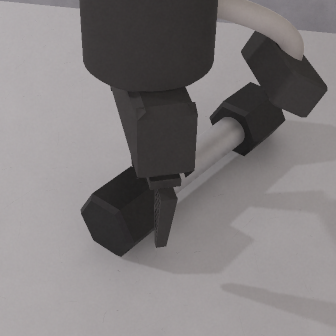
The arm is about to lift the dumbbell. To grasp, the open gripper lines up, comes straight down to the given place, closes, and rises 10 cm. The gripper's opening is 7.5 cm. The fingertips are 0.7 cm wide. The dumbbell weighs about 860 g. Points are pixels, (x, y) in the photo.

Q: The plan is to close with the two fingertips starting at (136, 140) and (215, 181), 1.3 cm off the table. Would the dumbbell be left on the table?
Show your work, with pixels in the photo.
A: Way in: clear.
The fingers overlap it by 1.9 cm from their tips.
Width at the pads: 2.3 cm
Once gripped, the pads press on it head-on.
Weight: about 860 g
Center of mass: (192, 160), 0.1 cm horizontally from the middle of where it's gripped
The pads can hold that.
Answer: No.
